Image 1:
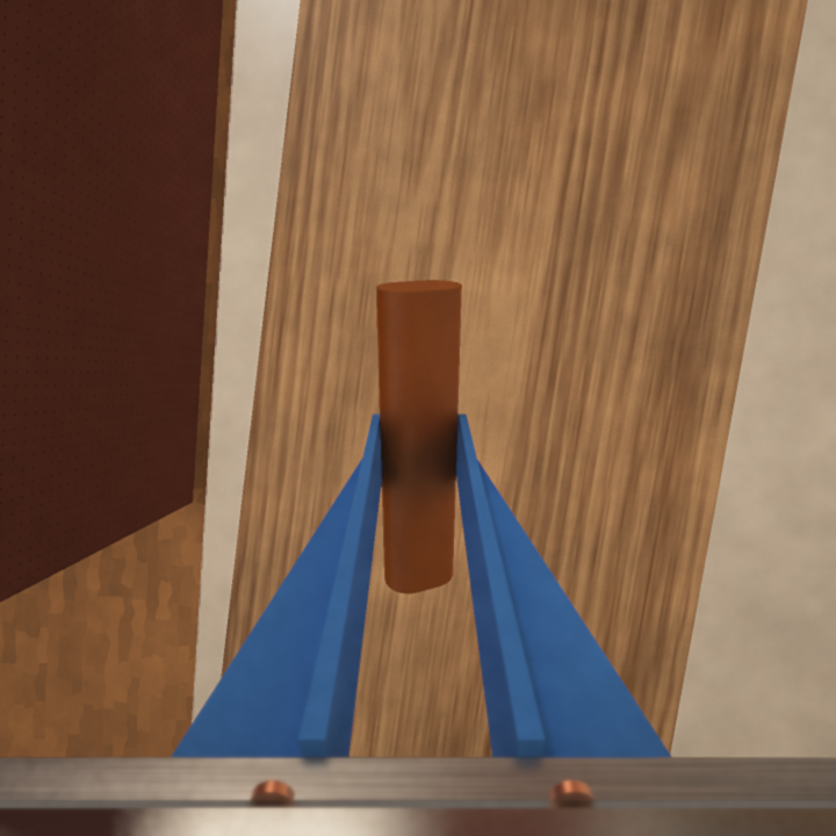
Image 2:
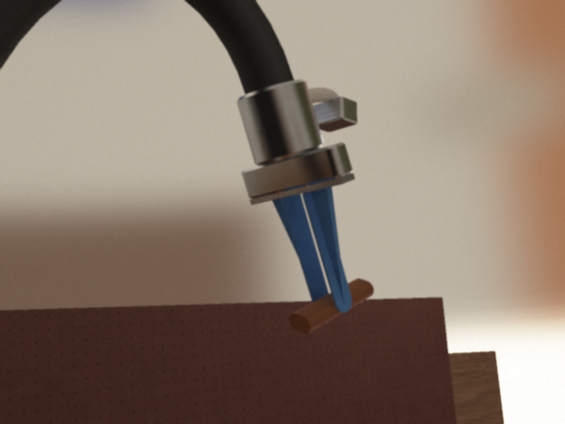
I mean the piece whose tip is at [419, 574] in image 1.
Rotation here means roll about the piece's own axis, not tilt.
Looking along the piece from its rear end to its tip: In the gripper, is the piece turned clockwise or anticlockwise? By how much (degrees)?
anticlockwise, 22 deg
